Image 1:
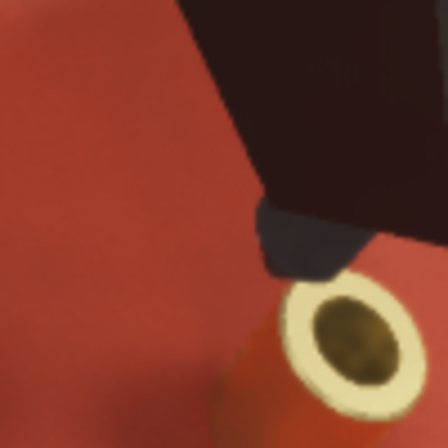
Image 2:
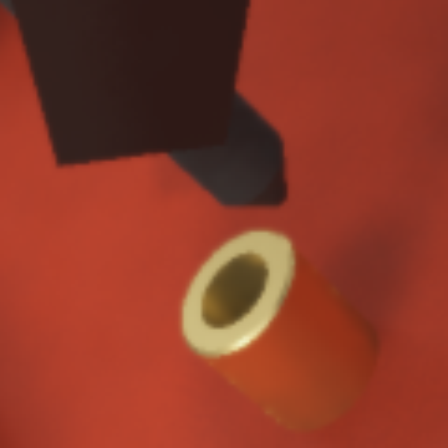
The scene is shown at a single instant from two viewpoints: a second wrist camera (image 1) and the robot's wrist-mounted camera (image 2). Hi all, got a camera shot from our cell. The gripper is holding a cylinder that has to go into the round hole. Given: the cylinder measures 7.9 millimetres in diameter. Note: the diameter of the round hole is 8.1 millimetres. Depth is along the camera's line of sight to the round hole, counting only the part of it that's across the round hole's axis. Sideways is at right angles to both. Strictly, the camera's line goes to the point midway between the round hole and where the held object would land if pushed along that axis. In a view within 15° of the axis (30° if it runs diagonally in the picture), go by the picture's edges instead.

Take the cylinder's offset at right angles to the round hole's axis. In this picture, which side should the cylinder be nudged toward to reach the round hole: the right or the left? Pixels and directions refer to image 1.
It should be nudged toward the right.
